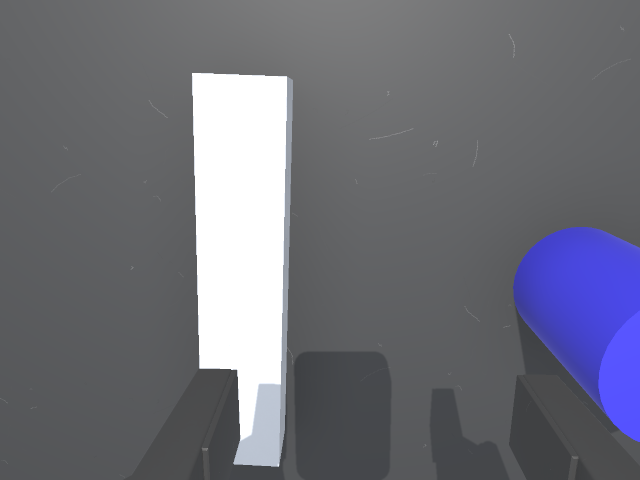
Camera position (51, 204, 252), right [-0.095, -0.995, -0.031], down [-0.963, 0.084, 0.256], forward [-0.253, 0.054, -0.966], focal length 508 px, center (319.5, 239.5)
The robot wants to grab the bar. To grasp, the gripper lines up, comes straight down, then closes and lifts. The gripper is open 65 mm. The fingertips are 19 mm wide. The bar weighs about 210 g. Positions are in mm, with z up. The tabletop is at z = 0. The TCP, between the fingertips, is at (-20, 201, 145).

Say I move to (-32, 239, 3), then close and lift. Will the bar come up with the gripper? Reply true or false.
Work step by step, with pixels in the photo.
Open fingertips: (220, 275) and (345, 276)
Their height above the table: 3 mm
Way in: a finger hits the bar at (207, 312).
Answer: false

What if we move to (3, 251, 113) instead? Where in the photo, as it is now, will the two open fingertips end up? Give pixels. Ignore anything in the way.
(80, 288) and (300, 291)
